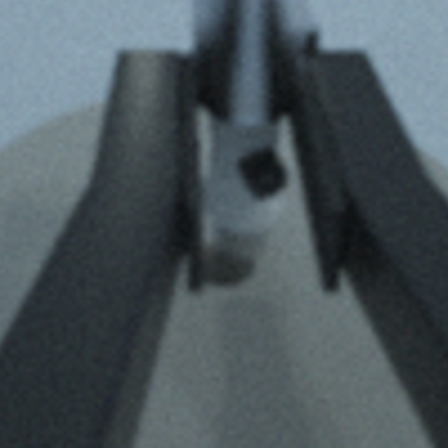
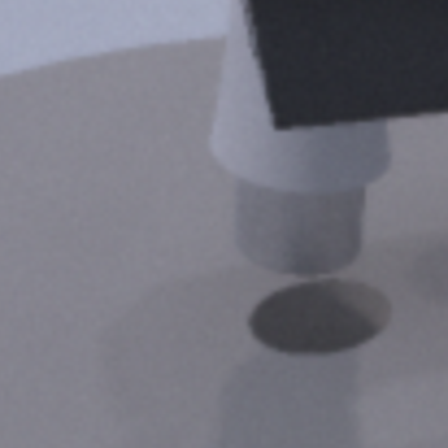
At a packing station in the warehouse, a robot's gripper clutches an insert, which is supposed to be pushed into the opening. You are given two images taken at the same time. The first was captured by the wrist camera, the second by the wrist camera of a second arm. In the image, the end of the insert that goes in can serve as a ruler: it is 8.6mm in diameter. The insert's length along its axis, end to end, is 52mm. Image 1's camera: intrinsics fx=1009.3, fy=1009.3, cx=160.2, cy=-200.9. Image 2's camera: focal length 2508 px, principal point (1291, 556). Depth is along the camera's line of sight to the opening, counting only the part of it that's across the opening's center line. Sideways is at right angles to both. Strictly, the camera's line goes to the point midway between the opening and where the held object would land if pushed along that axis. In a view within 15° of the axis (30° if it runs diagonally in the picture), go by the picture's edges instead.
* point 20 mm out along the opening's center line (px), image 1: (225, 149)
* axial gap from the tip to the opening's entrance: 4.5 mm
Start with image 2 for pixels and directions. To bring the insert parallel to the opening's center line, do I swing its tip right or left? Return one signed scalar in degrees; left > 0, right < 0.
-10.7
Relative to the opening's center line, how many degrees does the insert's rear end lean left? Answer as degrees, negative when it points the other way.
-10.7
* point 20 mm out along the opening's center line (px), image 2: (273, 69)
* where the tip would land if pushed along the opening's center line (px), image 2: (308, 297)
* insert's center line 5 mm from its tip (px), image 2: (300, 184)
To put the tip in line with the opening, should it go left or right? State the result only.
right
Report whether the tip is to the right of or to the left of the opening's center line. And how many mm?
0.6 mm left
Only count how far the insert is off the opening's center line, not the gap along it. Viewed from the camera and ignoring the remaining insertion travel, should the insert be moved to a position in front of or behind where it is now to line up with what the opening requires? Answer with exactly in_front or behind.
in_front
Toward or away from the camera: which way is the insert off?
Away from the camera
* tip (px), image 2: (298, 245)
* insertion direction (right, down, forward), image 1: [0.00, 0.96, 0.27]
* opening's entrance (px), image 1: (222, 263)
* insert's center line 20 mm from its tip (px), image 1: (244, 137)
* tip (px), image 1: (241, 236)
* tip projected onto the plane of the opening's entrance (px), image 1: (240, 261)
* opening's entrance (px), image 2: (321, 316)
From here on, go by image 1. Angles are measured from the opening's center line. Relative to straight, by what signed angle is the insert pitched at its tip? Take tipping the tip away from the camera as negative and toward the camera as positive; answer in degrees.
-10.7°
